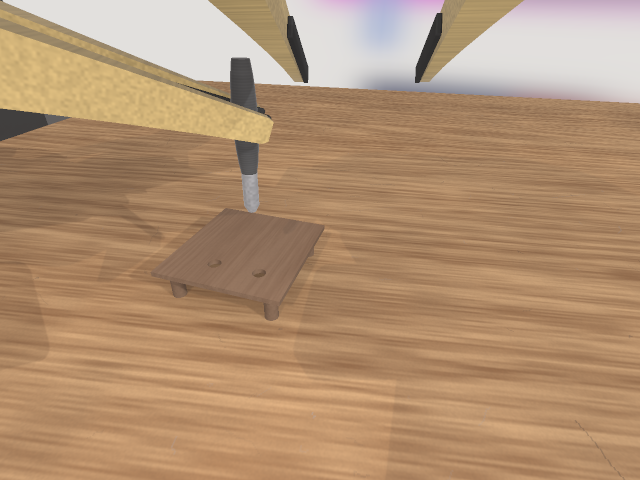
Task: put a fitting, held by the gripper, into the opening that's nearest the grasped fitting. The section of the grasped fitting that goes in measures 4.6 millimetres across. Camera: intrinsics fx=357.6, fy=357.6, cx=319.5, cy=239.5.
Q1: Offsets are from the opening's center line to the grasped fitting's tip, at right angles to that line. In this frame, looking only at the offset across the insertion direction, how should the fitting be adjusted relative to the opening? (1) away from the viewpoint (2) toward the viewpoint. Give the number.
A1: 1
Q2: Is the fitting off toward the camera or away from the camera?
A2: toward the camera
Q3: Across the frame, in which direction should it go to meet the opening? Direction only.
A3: right
